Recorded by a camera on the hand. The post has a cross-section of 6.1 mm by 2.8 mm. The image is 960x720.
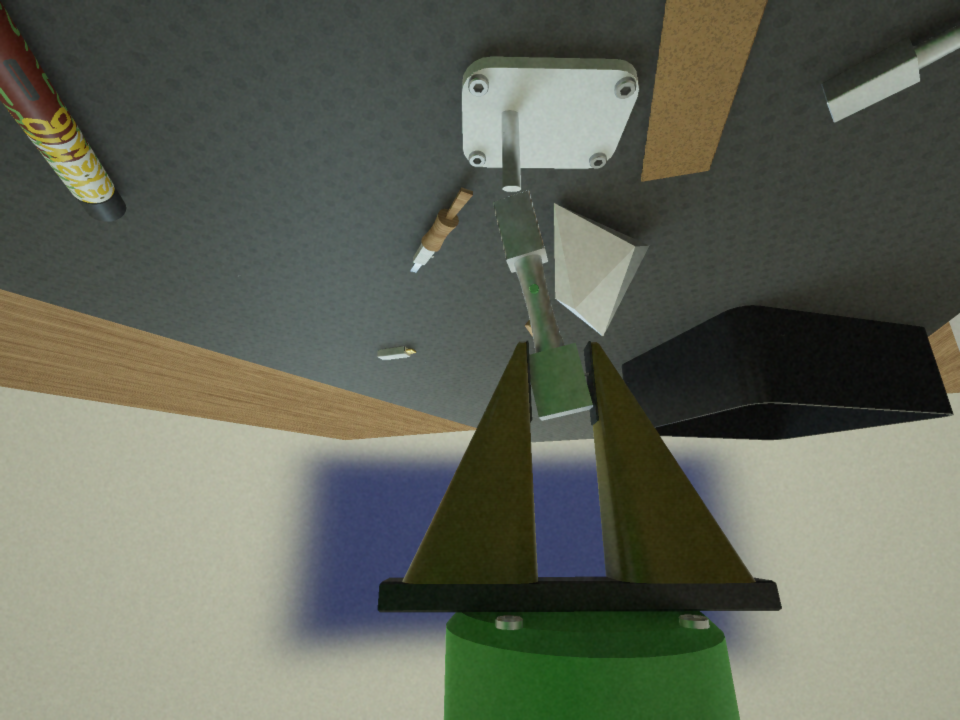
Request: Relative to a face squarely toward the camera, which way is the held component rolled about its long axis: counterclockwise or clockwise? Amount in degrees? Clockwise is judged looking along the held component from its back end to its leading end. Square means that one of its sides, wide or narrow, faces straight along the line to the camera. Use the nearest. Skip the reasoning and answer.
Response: counterclockwise, 2°
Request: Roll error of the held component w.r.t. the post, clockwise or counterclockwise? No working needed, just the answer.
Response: counterclockwise
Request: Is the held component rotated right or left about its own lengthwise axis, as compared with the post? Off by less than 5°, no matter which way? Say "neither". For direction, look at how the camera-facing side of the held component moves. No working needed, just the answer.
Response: left
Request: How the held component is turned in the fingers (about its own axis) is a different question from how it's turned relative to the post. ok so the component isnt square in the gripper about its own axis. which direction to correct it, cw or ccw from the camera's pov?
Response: cw
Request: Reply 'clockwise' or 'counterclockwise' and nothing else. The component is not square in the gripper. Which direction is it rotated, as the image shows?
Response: counterclockwise
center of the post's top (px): (511, 188)
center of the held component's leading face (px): (512, 203)
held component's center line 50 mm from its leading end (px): (549, 346)
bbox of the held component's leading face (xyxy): [492, 189, 532, 217]
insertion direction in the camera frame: [0.00, -0.95, 0.30]
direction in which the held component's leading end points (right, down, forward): [-0.18, -0.93, 0.32]
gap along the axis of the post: 6 mm
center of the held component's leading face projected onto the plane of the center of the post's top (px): (512, 188)
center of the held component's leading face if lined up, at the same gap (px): (512, 203)
